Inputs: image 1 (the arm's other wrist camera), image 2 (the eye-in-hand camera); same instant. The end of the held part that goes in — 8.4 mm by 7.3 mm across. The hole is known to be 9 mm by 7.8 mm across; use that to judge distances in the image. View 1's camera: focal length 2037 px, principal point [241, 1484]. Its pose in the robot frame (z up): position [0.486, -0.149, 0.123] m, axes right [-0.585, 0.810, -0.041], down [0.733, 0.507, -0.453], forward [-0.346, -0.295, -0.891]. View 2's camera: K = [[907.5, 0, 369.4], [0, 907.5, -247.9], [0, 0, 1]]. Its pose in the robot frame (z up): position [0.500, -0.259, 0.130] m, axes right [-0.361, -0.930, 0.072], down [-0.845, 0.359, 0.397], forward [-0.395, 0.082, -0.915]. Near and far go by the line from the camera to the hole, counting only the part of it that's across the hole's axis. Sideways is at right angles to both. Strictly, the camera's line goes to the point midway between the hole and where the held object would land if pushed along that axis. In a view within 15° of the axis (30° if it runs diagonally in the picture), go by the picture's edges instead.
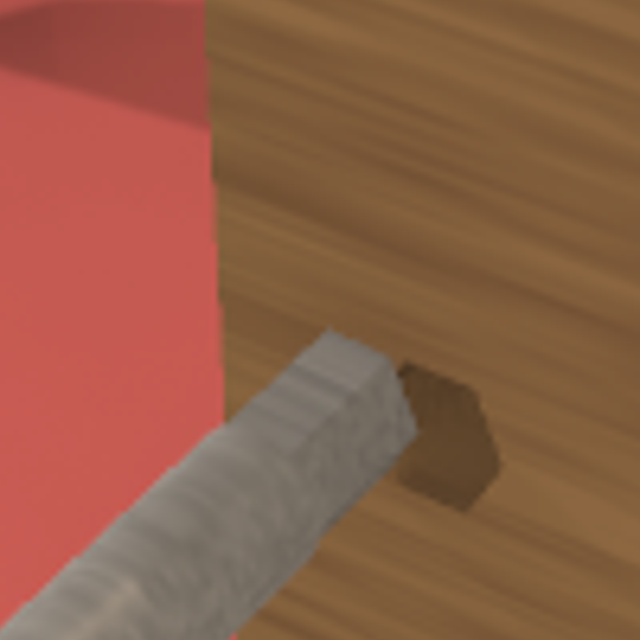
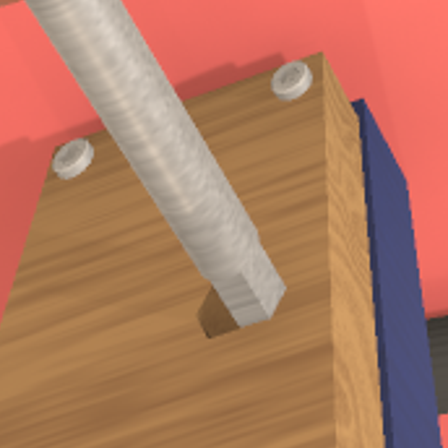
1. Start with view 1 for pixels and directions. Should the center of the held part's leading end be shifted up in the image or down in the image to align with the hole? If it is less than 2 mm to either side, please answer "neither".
down
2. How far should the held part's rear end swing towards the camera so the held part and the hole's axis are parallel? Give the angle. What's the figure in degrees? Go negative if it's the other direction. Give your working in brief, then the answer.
Tip at [362, 397]
20 mm back along its center line: [147, 605]
If it were straight, that would be at [153, 601]
The difference has a component of 6.2 px away from the camera
At about 11.24 px/mm, that's 6.2 / 11.24 = 0.6 mm
Its rear end leans asin(0.6 / 20) = 2° that way, so its tip points towards the camera
Answer: 2
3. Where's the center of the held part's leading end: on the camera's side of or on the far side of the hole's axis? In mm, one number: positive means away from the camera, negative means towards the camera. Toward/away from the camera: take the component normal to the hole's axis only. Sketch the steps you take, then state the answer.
View 1: tip at [362, 397], hole at [436, 439]
View 2: tip at [258, 299], hole at [226, 305]
Let g be the gap along the axis, d the offset away from view 1's camera, and s the offset downward in view 1
s ≈ -4.4 mm
In view 1 it looks 1.7 mm out along the axis: 0.72 g + 0.69 d + 0.02 s = 1.7
In view 2 it looks 3.6 mm across the axis (right is positive): 0.94 d - 0.34 s = 3.6
Solving: g = 0.3 mm, d = 2.2 mm
Answer: 2.2
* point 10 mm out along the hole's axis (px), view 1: [336, 539]
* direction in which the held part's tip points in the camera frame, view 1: [0.60, -0.73, 0.32]
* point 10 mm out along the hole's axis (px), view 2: [193, 259]
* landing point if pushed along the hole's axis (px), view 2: [259, 300]
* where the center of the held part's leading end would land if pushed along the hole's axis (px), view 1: [365, 395]
